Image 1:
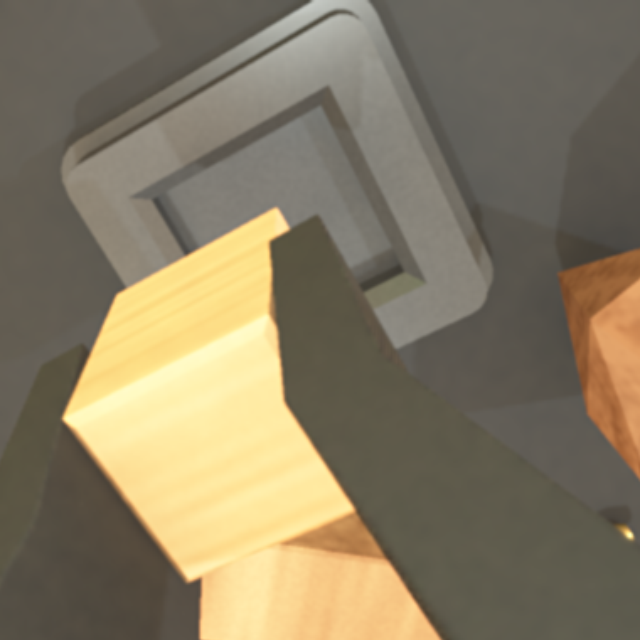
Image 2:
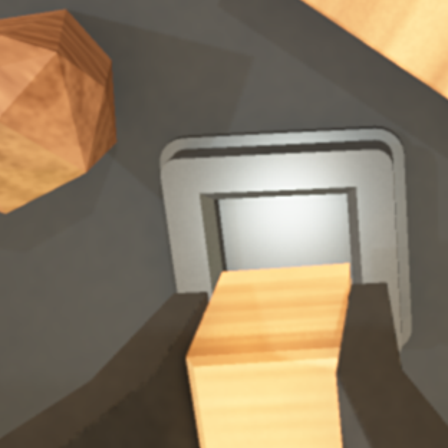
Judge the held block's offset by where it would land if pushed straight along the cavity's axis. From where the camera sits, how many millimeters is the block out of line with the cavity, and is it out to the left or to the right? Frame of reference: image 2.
4.1 mm, to the right
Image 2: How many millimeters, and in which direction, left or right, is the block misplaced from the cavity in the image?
4.1 mm, right
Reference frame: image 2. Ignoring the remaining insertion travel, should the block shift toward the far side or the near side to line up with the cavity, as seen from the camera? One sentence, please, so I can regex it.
It should shift toward the far side.
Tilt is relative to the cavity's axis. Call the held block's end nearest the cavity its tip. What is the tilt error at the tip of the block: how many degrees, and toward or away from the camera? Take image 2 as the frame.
2.0° away from the camera
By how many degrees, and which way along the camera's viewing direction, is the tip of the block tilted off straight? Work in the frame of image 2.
2.0° away from the camera
